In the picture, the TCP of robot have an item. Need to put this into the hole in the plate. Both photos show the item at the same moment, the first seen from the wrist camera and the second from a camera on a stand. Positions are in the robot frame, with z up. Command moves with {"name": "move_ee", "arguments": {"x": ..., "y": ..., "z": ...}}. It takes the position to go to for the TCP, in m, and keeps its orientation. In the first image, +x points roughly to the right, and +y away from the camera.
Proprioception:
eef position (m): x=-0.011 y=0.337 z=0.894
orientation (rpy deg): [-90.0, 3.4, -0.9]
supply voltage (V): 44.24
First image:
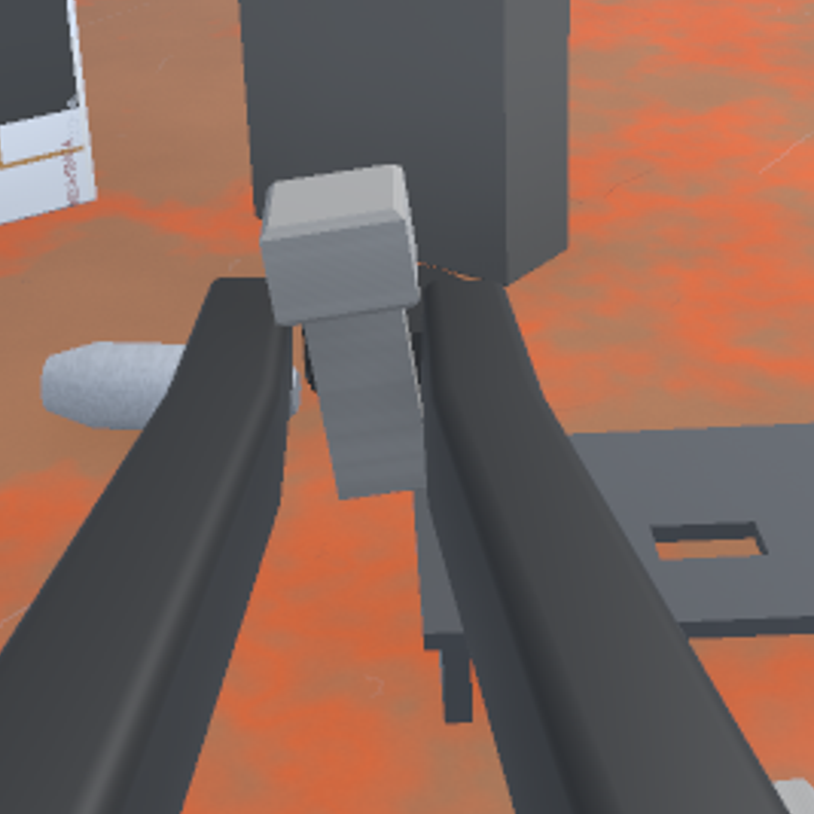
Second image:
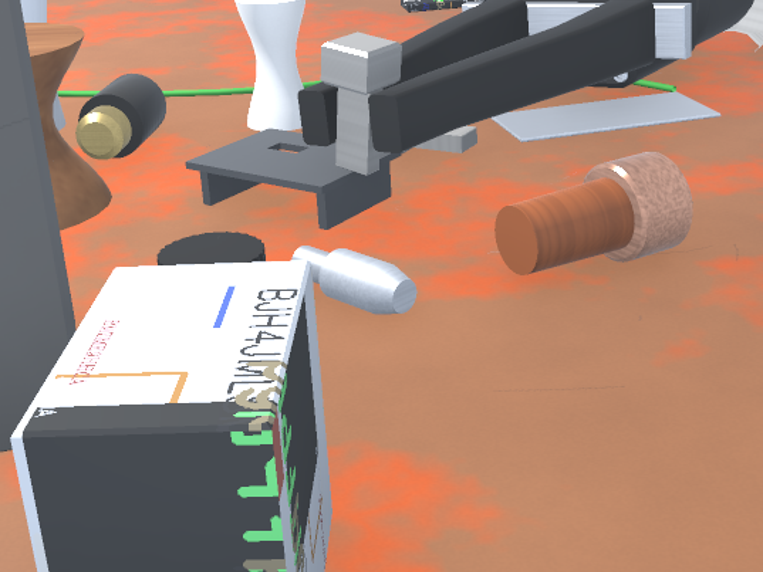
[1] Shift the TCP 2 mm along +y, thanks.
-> {"name": "move_ee", "arguments": {"x": -0.011, "y": 0.339, "z": 0.894}}

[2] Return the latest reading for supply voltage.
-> 44.24 V

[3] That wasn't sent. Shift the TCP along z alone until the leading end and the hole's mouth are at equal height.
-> {"name": "move_ee", "arguments": {"x": -0.011, "y": 0.337, "z": 0.892}}
